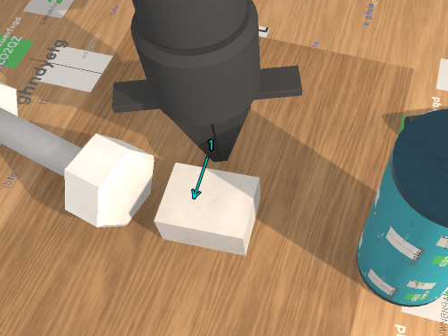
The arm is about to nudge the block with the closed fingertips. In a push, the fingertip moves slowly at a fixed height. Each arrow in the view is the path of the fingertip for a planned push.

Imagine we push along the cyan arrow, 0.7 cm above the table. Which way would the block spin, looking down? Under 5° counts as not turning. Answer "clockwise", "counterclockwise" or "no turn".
counterclockwise
